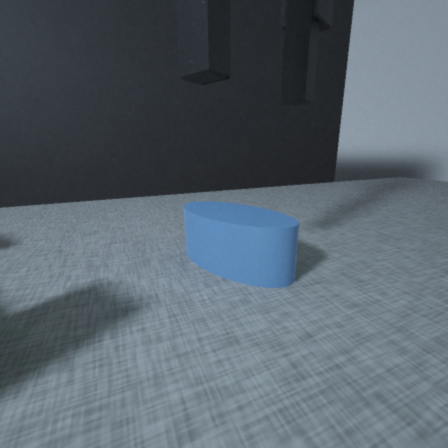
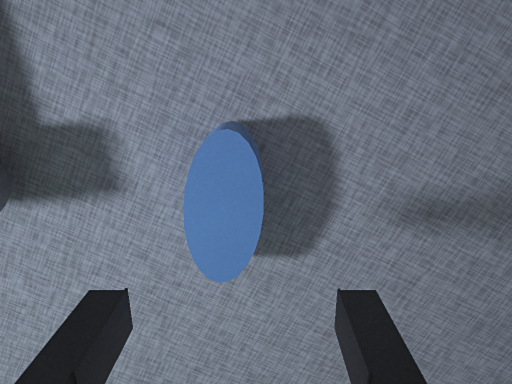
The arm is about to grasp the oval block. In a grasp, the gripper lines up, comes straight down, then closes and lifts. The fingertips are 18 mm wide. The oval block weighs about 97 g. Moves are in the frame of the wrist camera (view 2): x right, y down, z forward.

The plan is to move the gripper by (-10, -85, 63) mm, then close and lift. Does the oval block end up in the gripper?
No
